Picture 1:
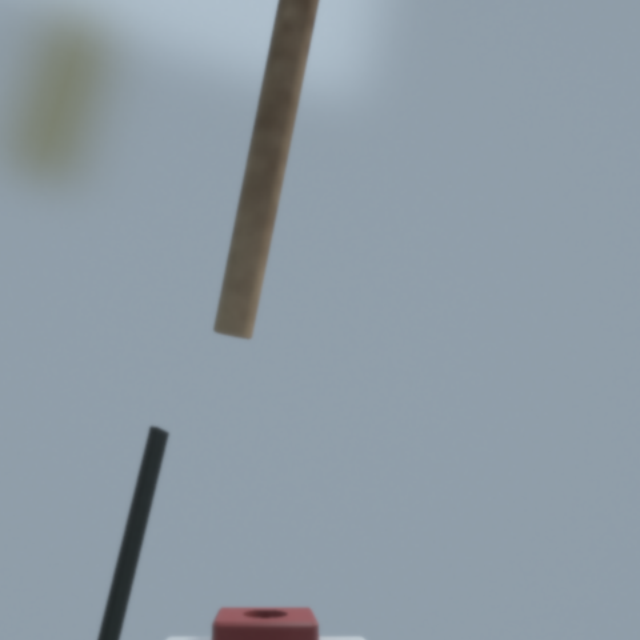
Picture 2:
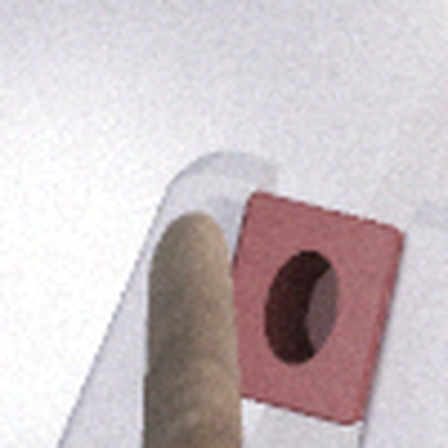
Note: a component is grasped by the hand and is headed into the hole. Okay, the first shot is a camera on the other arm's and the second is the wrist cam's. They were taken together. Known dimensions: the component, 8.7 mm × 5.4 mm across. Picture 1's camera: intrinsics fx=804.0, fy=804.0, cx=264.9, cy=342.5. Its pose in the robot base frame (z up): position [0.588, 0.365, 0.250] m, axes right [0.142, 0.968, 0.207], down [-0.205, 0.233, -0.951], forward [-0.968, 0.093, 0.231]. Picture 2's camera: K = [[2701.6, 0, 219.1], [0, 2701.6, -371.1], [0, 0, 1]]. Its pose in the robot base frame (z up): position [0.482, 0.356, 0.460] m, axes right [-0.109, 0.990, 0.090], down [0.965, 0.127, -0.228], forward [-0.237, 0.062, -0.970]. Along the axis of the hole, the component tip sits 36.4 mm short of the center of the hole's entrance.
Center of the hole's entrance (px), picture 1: [265, 613]
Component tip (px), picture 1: [232, 335]
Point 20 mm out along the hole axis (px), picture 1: [265, 455]
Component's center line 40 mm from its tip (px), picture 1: [289, 46]
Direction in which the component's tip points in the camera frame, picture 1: [-0.20, 0.98, 0.04]
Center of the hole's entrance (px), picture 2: [301, 307]
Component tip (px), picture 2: [189, 274]
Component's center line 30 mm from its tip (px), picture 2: [191, 419]
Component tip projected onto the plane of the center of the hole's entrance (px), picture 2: [248, 284]
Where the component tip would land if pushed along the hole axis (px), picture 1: [229, 613]
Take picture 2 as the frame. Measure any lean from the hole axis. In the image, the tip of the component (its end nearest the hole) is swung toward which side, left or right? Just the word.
left
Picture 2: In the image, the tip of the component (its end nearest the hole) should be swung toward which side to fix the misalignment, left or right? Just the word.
right
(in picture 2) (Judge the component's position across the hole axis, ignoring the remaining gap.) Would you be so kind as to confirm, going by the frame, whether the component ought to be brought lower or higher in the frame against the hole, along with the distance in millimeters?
Lower, 2 mm
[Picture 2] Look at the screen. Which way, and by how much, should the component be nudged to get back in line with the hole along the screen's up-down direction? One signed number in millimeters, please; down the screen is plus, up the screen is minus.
+2 mm
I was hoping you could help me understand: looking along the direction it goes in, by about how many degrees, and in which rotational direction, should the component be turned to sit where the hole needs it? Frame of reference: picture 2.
6° clockwise
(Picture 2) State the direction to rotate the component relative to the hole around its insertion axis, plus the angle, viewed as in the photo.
clockwise, 6°
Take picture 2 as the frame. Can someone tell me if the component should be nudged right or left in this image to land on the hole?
It should be nudged right.
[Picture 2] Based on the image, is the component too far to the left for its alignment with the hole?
Yes
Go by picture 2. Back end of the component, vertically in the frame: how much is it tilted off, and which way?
16°, down
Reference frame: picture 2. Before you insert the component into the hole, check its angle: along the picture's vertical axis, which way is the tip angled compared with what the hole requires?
Up
